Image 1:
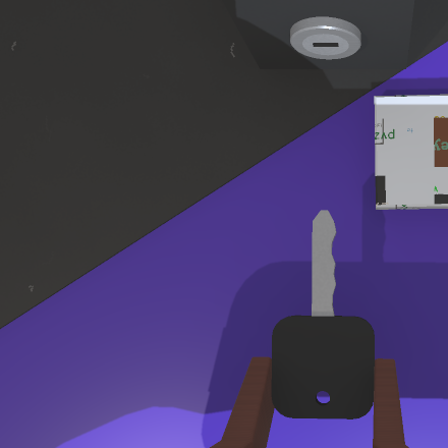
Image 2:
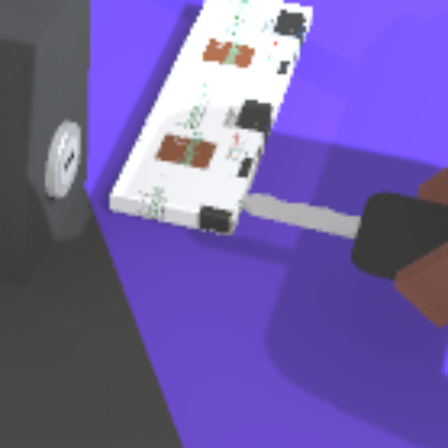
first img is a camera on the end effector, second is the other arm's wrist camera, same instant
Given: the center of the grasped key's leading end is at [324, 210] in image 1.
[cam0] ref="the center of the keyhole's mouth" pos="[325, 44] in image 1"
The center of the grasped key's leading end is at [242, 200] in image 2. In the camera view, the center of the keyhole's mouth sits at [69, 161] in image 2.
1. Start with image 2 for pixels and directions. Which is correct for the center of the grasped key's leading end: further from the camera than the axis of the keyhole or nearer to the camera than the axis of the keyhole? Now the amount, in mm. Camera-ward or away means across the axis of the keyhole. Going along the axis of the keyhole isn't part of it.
0 mm
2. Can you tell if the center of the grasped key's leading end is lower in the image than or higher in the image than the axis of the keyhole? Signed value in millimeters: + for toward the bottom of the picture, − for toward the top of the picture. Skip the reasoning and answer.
0
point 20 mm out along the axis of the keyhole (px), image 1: [325, 120]
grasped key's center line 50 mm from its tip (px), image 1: [323, 394]
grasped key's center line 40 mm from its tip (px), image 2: [406, 238]
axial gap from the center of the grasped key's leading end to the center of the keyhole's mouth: 44 mm
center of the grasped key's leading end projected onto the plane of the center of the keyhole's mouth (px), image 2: [69, 160]
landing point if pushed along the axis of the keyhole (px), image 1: [325, 44]
